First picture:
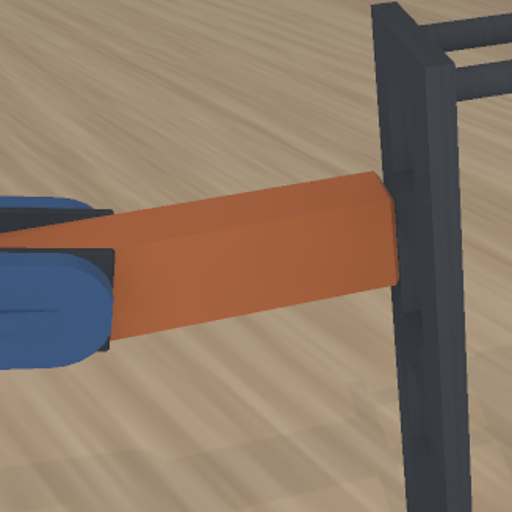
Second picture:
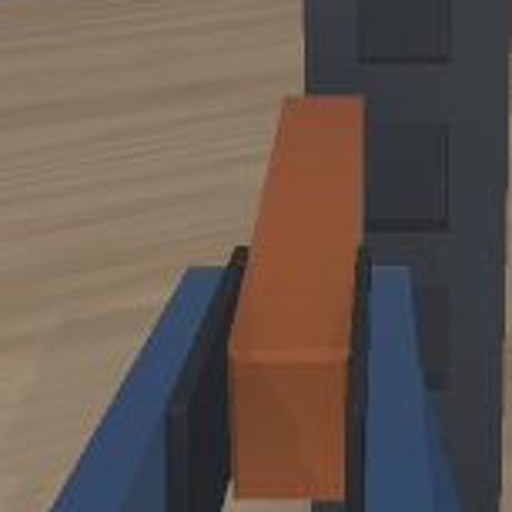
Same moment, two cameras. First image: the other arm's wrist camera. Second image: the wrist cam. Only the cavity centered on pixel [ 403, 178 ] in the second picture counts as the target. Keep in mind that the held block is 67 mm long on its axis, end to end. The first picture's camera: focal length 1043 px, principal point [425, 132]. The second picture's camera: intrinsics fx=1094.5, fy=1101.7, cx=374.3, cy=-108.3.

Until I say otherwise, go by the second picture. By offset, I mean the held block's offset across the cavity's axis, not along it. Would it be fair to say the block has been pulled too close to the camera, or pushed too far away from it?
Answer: pulled

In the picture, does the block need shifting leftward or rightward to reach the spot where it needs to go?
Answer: It needs shifting rightward.
